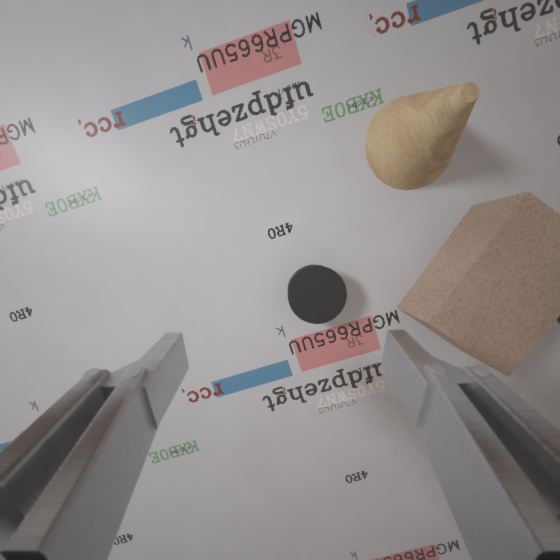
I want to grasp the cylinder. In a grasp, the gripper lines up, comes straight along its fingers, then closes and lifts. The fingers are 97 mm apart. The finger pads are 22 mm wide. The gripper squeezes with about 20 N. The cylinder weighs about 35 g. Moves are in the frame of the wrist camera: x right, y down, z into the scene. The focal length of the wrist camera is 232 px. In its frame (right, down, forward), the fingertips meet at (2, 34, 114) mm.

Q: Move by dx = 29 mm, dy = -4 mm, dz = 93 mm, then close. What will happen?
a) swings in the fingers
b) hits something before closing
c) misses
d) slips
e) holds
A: e

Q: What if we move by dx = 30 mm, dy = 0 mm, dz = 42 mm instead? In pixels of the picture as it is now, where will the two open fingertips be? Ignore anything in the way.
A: (255, 331) and (400, 329)

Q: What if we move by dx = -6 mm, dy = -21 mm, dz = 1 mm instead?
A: (173, 308) and (369, 306)

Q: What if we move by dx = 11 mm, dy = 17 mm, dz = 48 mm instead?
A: (229, 353) and (368, 352)

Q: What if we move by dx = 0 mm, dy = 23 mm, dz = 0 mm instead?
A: (185, 397) and (383, 395)

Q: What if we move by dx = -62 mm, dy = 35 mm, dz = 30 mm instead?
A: (106, 392) and (261, 390)

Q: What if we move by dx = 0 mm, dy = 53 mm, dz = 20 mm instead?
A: (199, 432) and (368, 431)

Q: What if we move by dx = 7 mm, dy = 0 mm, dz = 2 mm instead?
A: (200, 349) and (395, 347)
